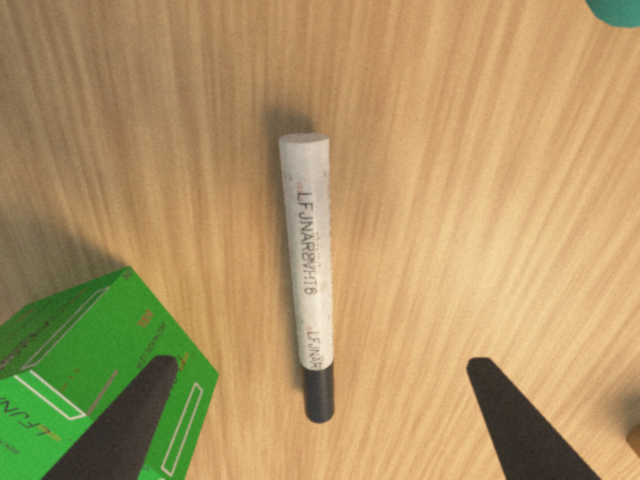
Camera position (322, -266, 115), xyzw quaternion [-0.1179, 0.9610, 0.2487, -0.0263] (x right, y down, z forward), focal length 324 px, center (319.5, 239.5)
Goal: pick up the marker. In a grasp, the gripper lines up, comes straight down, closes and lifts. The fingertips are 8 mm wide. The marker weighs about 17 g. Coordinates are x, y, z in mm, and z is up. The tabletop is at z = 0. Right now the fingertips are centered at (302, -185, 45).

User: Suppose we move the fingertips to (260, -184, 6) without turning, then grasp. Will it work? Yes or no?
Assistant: No

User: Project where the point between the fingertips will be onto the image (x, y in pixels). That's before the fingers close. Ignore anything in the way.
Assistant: (416, 307)

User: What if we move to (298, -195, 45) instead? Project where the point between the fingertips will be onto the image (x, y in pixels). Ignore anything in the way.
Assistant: (344, 343)

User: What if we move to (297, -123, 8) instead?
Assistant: (302, 387)

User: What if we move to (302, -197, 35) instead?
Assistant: (330, 314)

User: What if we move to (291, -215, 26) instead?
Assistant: (378, 260)

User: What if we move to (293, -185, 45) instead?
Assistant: (350, 368)

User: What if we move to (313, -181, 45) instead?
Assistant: (286, 366)

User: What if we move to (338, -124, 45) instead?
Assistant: (195, 451)

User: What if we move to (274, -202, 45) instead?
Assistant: (427, 340)
